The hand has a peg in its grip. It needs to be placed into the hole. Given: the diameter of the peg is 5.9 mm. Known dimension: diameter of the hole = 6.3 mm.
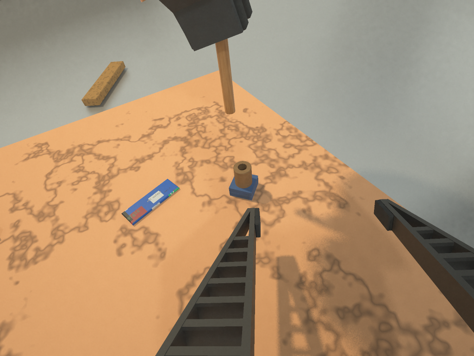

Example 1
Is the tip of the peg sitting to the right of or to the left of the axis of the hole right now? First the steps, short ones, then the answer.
Lower end at (230, 111), hole at (242, 166)
Gap along the axis ≈ 44.4 mm
Pushed straight in, it lands at (236, 166)
Its miss has a component of 5.8 px to the left
Scale that way ≈ 1.44 px/mm
Offset = 5.8 / 1.44 = 4.0 mm
Final answer: left
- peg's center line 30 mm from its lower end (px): (223, 58)
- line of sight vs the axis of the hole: 44°
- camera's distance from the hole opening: 17.5 cm
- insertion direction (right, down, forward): [0.08, 0.66, 0.75]
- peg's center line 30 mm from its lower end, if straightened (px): (224, 56)
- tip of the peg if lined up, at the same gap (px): (237, 111)
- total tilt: 2°
